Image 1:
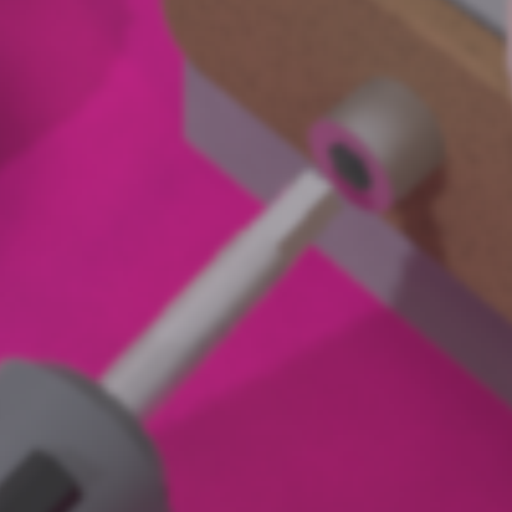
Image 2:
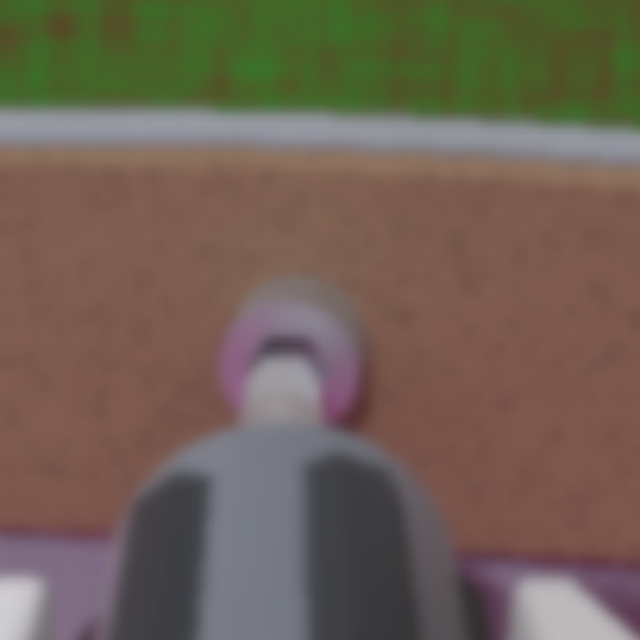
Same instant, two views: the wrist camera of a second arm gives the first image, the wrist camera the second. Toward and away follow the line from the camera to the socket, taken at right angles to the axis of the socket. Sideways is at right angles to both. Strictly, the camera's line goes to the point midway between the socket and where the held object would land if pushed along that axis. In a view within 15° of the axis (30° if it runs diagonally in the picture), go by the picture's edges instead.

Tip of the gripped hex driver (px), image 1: (320, 191)
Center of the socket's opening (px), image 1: (349, 167)
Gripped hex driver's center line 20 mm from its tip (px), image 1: (202, 317)
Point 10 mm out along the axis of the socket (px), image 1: (284, 221)
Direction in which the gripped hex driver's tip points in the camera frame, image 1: [0.63, -0.60, 0.49]
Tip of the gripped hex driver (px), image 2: (282, 386)
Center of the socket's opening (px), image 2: (288, 369)
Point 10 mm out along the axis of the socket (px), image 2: (274, 408)
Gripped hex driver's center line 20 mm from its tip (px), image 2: (282, 477)
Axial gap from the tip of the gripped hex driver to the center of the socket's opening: 4.5 mm
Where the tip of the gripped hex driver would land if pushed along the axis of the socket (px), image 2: (288, 369)
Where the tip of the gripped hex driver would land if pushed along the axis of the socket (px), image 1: (349, 167)

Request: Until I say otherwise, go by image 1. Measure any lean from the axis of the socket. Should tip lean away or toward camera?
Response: toward

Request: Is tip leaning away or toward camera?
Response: away
